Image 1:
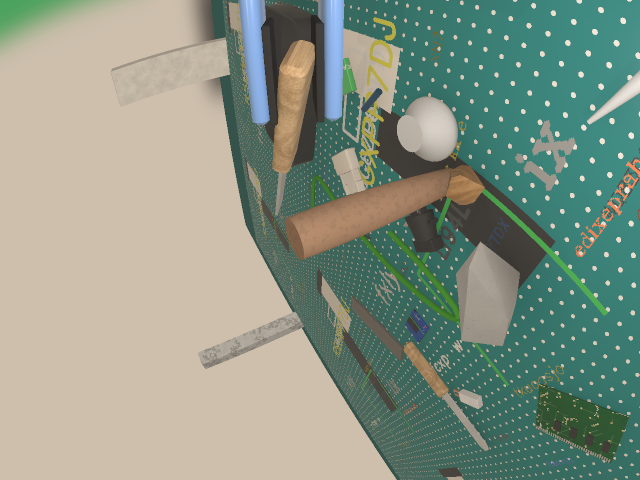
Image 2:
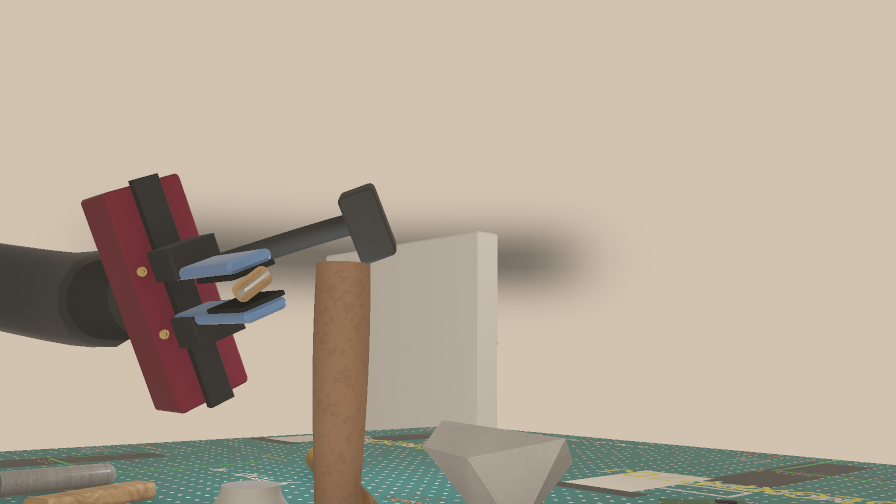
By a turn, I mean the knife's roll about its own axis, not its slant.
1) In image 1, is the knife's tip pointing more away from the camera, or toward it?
away

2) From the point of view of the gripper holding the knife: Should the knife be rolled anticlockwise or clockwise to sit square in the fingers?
anticlockwise

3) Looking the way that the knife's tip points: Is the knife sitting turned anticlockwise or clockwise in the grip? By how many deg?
clockwise, 19.6 degrees

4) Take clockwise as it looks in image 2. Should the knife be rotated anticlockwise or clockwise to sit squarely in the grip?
clockwise

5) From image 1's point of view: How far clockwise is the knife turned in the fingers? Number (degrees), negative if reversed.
+19.6
